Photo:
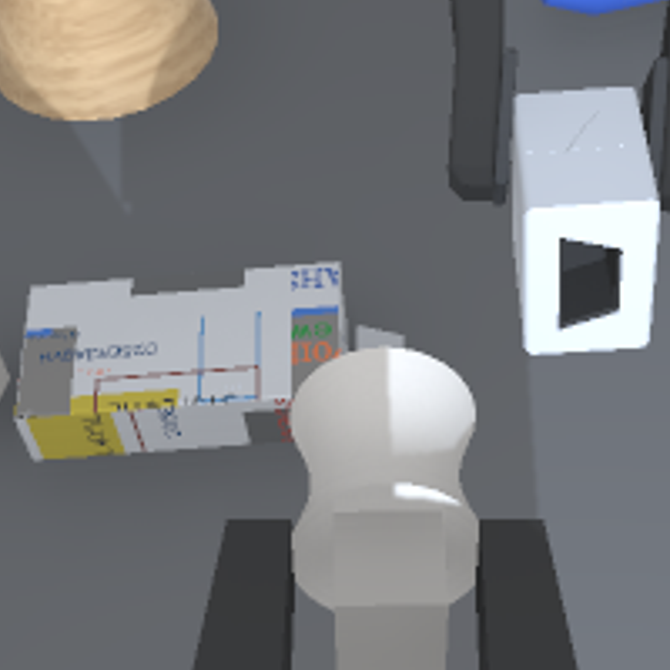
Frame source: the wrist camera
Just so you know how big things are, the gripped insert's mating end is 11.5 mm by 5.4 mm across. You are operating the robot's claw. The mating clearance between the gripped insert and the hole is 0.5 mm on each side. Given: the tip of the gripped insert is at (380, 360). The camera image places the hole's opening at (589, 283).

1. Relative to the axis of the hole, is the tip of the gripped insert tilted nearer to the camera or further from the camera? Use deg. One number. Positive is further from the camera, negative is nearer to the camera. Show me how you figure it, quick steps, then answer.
Tip at (380, 360)
30 mm back along its center line: (387, 550)
If it were straight, that would be at (383, 552)
The difference has a component of 1.5 px nearer to the camera
At about 6.19 px/mm, that's 1.5 / 6.19 = 0.2 mm
Its rear end leans asin(0.2 / 30) = 0° that way
=> 0
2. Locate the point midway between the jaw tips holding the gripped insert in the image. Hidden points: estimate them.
(385, 542)
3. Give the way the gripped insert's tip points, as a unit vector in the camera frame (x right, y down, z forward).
[-0.03, -0.77, 0.64]
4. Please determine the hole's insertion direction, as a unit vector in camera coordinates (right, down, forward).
[-0.01, -0.78, 0.63]
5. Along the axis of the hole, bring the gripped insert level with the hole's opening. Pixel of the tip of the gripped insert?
(379, 302)
